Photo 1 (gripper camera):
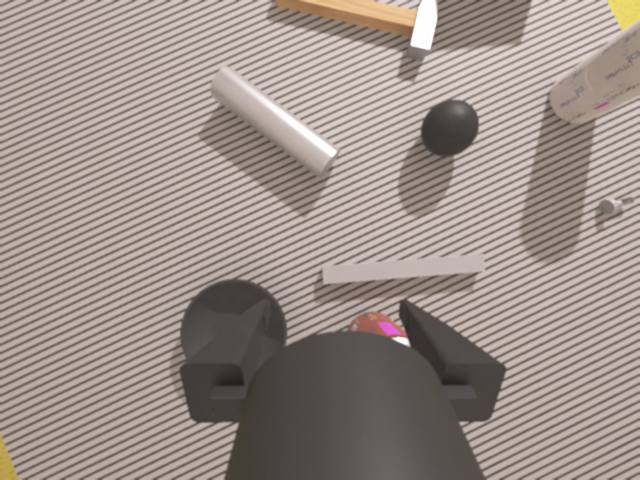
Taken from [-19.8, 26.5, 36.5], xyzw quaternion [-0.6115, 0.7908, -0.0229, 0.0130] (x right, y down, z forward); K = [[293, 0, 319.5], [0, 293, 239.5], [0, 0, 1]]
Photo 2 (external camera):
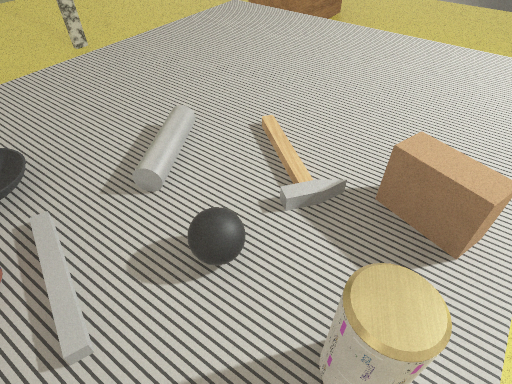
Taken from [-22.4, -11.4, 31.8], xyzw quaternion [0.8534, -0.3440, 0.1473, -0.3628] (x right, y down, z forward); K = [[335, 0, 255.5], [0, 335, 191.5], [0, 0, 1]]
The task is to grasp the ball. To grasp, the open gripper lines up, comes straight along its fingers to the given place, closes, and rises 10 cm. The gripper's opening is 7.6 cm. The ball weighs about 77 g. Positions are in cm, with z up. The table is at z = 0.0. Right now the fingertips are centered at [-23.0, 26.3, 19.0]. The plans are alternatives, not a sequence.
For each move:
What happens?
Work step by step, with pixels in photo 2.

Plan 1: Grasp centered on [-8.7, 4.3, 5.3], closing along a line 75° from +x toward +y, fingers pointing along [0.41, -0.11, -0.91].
Open fingertips: [228, 214] and [264, 267]
Their height above the table: 5.3 cm
Way in: a finger hits the ball at [219, 212].
Answer: A finger hits the ball on the way in.

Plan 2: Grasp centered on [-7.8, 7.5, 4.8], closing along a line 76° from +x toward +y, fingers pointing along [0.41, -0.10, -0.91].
Open fingertips: [215, 198] and [248, 244]
Their height above the table: 4.8 cm
Way in: clear.
The fingers overlap it by 1.8 cm from their tips.
They meet a corner or a slope.
That's too steep for friction to hold.
Answer: It slips out of the fingers as they lift.
